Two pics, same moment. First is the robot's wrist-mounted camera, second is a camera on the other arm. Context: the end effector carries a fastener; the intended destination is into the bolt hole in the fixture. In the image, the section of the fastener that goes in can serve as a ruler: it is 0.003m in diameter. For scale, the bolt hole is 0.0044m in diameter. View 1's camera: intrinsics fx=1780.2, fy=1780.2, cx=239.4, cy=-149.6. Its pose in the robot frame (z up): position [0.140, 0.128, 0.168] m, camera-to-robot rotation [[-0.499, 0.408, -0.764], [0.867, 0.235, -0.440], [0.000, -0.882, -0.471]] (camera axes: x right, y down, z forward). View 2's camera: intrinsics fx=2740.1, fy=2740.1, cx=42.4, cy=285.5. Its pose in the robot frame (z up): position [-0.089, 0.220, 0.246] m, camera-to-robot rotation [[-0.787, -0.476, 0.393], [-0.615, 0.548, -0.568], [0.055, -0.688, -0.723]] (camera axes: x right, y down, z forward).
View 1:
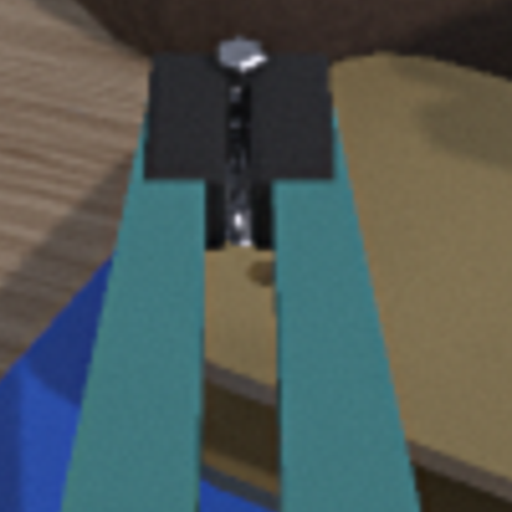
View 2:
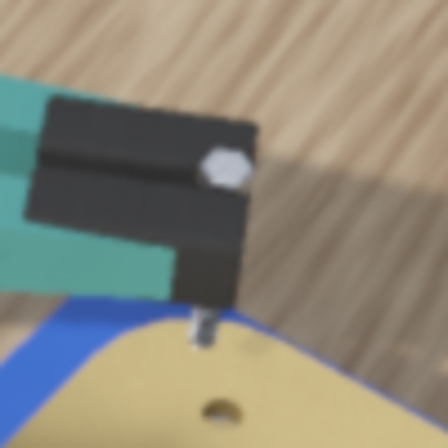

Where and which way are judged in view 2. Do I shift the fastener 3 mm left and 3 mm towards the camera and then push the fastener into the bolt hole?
No. That move goes the wrong way. Move the fastener 3 mm right and 3 mm towards the camera. Then guide it straight in.
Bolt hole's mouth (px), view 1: [266, 272]
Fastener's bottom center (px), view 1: [240, 238]
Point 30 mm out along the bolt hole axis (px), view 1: [267, 55]
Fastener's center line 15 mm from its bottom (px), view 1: [240, 129]
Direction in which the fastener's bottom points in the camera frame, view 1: [0.00, 0.88, 0.47]
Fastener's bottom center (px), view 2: [202, 340]
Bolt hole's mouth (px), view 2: [222, 414]
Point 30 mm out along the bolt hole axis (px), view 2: [254, 211]
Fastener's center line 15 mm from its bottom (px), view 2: [217, 238]
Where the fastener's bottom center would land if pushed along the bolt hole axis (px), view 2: [195, 389]
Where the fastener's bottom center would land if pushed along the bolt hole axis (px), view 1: [240, 291]
